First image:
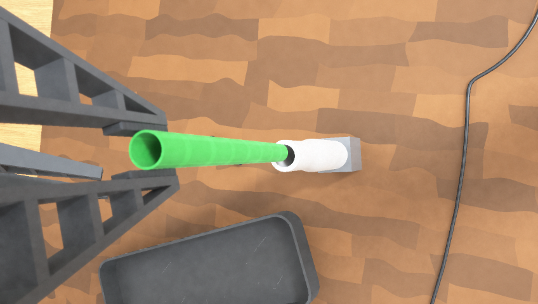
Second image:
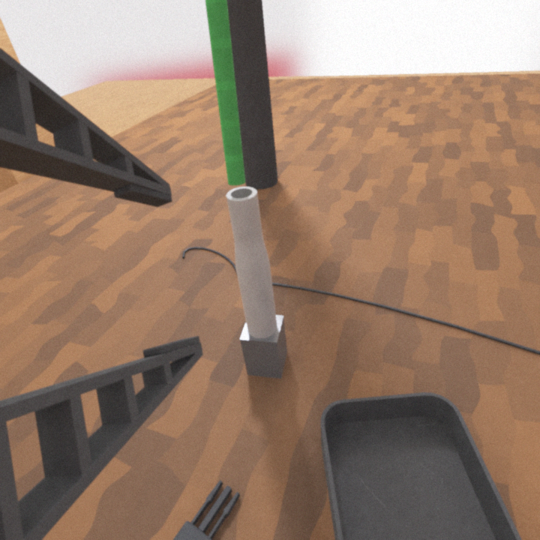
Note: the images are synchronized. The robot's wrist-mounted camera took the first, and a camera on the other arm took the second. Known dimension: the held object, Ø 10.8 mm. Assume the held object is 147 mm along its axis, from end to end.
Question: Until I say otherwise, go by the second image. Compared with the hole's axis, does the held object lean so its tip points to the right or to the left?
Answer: Left
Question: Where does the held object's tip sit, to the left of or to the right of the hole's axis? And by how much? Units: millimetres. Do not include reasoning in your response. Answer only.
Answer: Left, 2.0 mm
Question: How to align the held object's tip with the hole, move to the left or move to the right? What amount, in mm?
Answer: Right, 2.0 mm
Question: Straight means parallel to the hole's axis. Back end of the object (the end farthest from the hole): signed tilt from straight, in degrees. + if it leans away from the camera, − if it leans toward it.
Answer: 7°
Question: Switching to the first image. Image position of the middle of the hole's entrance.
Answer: (284, 155)
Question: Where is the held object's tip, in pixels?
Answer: (279, 152)
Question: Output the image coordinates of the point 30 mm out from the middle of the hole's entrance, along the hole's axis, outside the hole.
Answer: (264, 156)
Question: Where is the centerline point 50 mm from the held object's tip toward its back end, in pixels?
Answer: (254, 152)
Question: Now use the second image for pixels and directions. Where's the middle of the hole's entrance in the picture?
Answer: (241, 193)
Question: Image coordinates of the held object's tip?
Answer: (236, 182)
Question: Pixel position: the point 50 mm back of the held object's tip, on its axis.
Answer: (226, 94)
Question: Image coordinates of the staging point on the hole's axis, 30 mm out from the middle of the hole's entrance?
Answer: (234, 146)
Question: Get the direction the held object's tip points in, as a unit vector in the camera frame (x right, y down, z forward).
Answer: [0.07, 0.86, 0.50]
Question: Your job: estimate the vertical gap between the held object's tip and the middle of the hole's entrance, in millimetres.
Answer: 7.2 mm
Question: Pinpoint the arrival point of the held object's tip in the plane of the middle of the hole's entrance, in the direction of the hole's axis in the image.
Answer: (238, 193)
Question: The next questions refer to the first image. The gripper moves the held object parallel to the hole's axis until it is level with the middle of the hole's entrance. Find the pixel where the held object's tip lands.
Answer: (283, 152)
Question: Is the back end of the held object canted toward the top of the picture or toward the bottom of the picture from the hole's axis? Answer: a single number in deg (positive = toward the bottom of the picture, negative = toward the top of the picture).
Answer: 0
